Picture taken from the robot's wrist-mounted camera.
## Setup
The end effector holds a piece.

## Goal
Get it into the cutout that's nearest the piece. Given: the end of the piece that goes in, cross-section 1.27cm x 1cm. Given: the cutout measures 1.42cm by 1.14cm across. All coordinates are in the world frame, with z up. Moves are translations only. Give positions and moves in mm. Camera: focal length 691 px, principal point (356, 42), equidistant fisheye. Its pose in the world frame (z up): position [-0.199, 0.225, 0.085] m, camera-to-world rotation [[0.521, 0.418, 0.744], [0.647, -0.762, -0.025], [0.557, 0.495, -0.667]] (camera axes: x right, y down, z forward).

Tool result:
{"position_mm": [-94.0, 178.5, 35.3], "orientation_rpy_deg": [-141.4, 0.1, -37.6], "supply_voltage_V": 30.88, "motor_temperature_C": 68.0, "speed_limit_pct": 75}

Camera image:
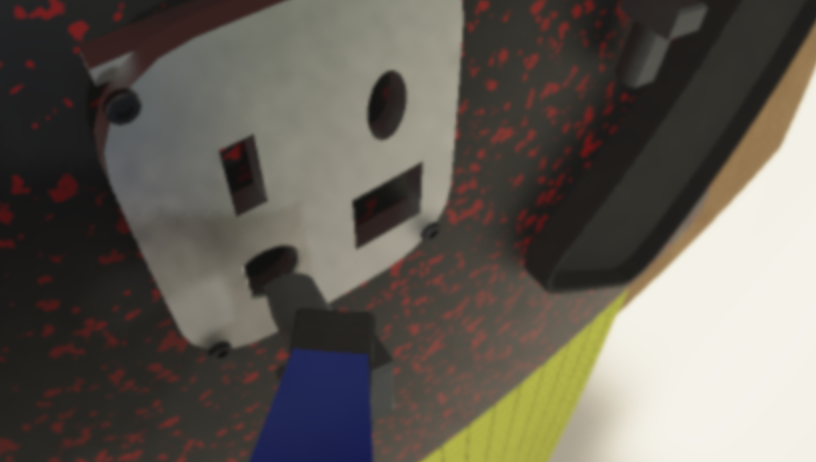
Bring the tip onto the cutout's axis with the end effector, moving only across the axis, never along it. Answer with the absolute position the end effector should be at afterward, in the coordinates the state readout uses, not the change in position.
[-94.3, 178.5, 35.3]

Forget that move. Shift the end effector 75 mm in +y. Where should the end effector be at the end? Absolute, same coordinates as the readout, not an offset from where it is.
[-94.0, 253.5, 35.3]
